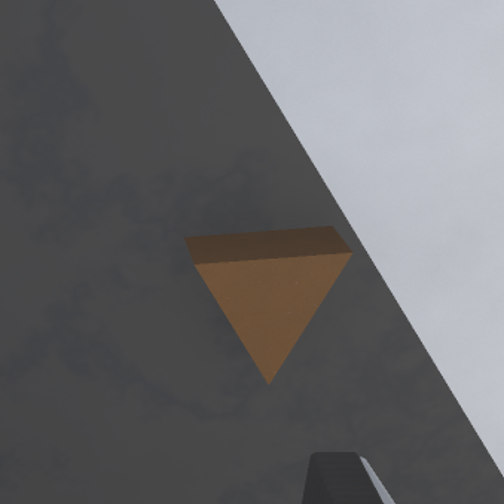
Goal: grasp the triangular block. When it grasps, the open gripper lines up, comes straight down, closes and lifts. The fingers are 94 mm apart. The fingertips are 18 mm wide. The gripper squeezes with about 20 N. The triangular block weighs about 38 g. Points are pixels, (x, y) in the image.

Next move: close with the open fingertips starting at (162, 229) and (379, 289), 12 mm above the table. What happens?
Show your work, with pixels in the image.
Way in: clear.
The fingers overlap it by 11 mm from their tips.
Width at the pads: 55 mm
Once gripped, the pads press on it head-on.
Weight: about 38 g
Center of mass: (264, 287), 14 mm horizontally from the middle of where it's gripped
The pads can hold that.
Answer: It's held firmly, and lifts cleanly.
